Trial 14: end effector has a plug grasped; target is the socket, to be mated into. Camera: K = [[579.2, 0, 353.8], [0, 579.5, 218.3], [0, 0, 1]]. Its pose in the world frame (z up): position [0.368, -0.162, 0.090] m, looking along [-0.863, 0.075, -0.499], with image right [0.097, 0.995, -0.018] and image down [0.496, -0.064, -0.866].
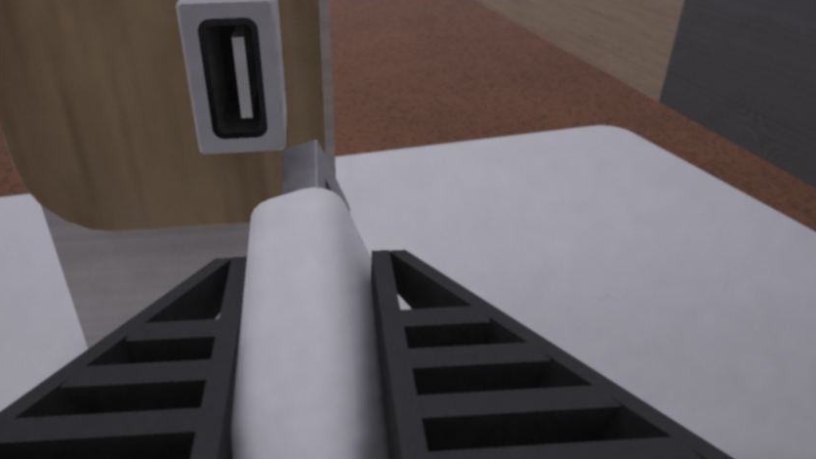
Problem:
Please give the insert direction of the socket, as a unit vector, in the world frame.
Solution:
[-1.00, 0.00, 0.00]

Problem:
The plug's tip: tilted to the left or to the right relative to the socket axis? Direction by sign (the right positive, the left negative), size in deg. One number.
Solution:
0

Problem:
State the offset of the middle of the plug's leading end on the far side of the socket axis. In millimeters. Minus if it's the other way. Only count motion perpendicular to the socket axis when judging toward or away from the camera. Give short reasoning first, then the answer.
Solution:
Tip at (317, 179), socket at (234, 81)
Gap along the axis ≈ 1.6 mm
Pushed straight in, it lands at (317, 173)
Its miss has a component of 86.4 px further from the camera
Scale that way ≈ 7.7 px/mm
Offset = 86.4 / 7.7 = 11.2 mm
=> 11.2

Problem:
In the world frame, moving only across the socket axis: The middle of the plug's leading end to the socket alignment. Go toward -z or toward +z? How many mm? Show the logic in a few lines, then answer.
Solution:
Move to the right ≈ -10.6 mm, along [0.00, 0.99, -0.13]
Move further from the camera ≈ -11.2 mm, along [0.00, -0.13, -0.99]
z: -10.6 × -0.13 + -11.2 × -0.99 = 12.5 mm
=> +z, 12.5 mm

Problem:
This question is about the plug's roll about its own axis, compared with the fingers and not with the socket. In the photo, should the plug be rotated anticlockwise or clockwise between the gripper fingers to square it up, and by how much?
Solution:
It should be rotated 19° clockwise between the fingers.

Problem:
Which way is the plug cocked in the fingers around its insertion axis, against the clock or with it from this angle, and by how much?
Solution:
Against the clock, 19°

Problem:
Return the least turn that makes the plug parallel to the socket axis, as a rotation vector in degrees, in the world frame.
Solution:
[0, -14, 2]

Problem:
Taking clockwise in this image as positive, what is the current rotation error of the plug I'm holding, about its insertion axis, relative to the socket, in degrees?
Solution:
-19°

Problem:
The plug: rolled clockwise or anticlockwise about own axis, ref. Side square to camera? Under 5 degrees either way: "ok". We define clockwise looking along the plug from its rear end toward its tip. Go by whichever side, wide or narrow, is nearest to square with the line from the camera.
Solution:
Anticlockwise

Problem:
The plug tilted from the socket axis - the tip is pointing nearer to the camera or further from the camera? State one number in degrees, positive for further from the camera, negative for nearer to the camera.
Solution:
-14

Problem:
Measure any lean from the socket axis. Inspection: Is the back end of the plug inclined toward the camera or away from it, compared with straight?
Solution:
The back end is inclined 14° away from the camera.
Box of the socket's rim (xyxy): [203, 24, 262, 133]
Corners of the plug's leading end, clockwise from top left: (282, 148), (317, 137), (350, 206), (318, 215)
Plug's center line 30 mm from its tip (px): (323, 397)
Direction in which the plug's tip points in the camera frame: [-0.06, -0.70, 0.72]
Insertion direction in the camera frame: [-0.10, -0.50, 0.86]
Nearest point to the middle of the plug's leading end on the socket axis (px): (233, 85)
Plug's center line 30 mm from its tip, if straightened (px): (333, 340)
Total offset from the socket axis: 15.4 mm
